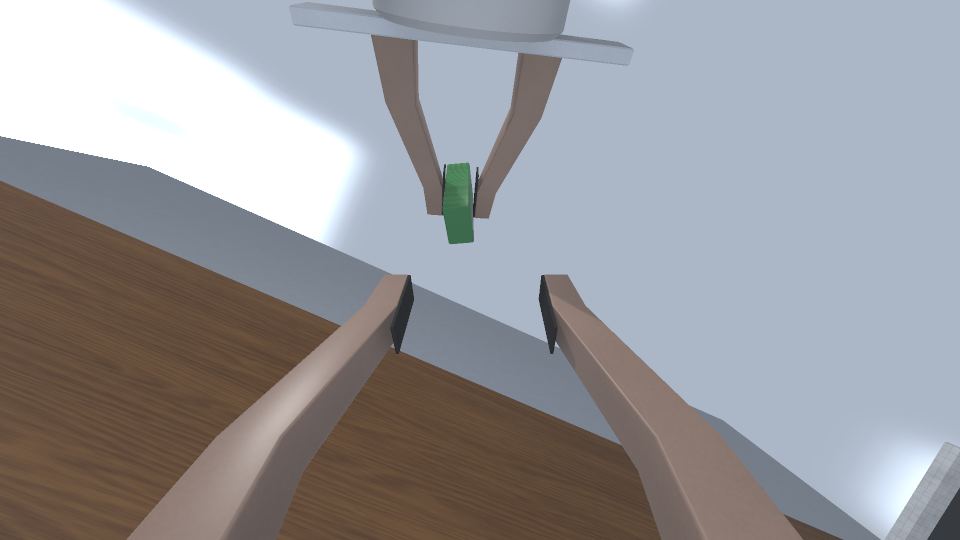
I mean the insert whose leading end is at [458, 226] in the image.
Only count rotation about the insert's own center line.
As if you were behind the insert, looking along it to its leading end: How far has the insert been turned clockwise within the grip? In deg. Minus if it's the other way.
10
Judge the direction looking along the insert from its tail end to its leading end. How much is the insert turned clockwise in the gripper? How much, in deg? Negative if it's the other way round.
10
